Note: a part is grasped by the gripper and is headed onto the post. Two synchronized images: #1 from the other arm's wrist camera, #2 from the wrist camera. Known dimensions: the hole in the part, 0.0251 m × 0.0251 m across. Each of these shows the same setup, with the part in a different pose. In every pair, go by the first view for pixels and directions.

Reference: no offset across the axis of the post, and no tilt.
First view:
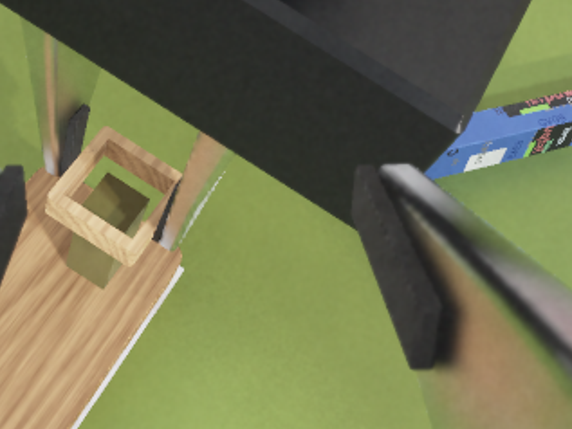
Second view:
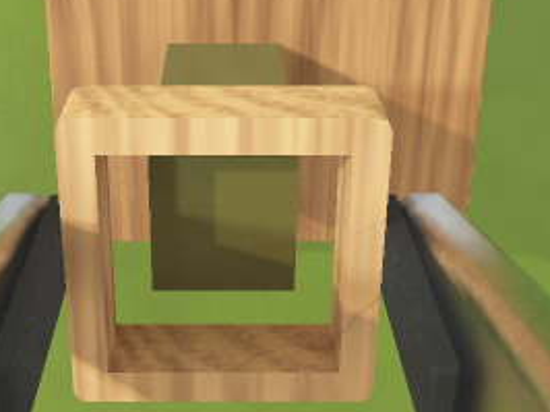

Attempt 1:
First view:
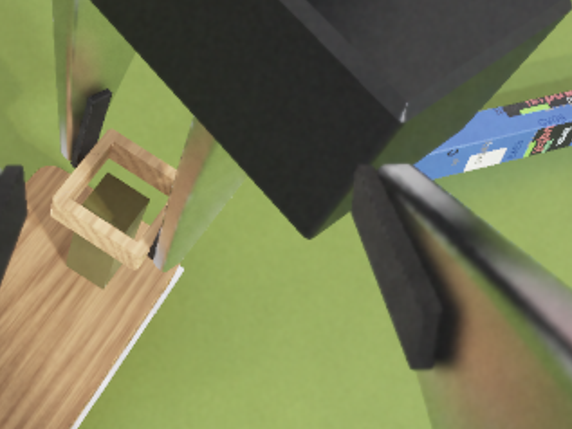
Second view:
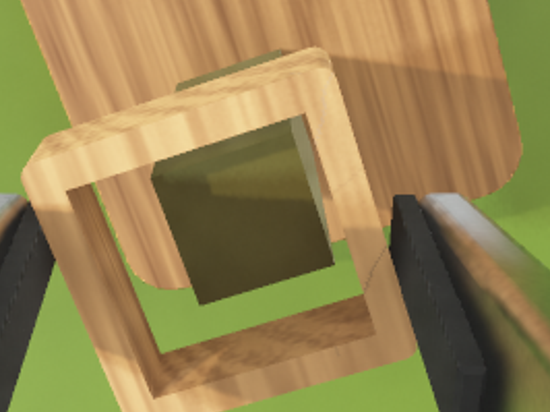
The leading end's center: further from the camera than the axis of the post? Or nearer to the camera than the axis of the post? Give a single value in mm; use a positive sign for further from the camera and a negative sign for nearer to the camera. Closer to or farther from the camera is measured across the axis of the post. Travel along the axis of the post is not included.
-0.8
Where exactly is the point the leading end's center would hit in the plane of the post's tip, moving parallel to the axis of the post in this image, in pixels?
[119, 207]
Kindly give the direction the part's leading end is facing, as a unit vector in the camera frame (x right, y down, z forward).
[-0.22, 0.44, 0.87]
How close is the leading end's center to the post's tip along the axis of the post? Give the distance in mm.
0.8 mm
